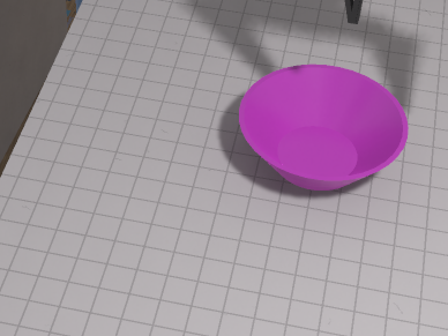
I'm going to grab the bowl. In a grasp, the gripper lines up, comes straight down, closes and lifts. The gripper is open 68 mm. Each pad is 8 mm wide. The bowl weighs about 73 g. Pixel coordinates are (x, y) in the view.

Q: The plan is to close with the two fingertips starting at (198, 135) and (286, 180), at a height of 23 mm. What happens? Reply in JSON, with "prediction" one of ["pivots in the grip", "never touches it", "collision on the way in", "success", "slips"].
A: {"prediction": "collision on the way in"}
